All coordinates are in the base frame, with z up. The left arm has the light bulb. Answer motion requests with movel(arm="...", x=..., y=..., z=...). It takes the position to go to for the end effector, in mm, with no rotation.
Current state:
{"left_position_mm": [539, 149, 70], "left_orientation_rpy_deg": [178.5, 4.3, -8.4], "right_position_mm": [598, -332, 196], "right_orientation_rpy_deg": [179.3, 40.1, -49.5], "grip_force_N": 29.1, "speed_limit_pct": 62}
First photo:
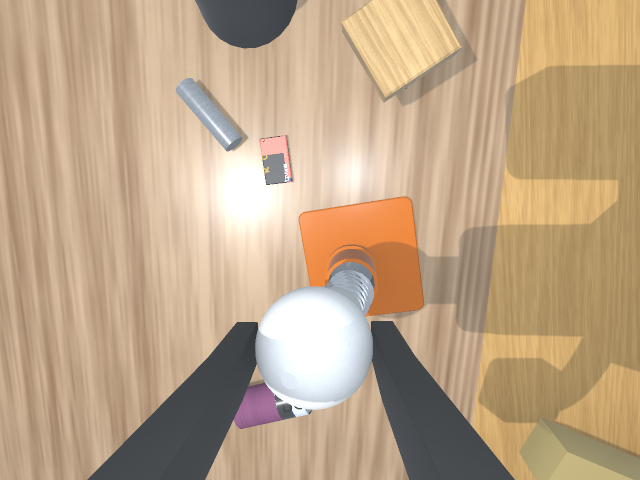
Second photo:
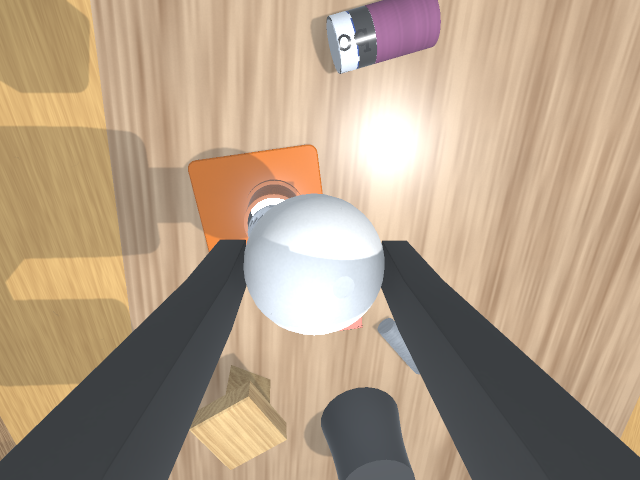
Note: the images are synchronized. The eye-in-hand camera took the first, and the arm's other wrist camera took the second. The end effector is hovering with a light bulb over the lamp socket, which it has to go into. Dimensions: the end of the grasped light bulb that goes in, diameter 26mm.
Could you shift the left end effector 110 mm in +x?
movel(arm="left", x=649, y=149, z=70)
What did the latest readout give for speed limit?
62%
